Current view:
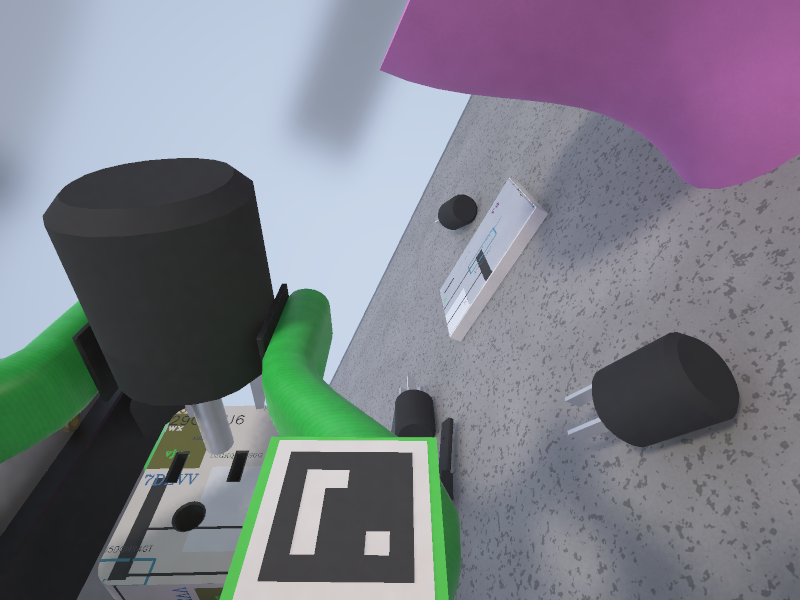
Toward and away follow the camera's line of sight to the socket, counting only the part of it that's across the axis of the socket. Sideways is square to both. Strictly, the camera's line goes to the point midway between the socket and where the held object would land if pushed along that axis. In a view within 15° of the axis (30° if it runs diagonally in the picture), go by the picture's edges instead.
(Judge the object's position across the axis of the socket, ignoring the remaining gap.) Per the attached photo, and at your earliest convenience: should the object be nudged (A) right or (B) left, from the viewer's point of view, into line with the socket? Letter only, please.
B
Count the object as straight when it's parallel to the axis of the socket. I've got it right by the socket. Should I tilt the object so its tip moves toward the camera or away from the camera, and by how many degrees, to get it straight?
Tip away from the camera, 2°
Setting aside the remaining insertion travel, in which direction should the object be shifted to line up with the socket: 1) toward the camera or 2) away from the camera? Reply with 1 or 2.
1
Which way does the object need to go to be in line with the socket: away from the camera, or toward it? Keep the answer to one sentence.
It needs to go toward the camera.
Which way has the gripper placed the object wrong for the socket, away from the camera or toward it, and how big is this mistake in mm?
Away from the camera, 1.1 mm.
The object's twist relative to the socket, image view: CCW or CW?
CCW
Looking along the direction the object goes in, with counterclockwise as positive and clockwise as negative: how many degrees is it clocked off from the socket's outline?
8°
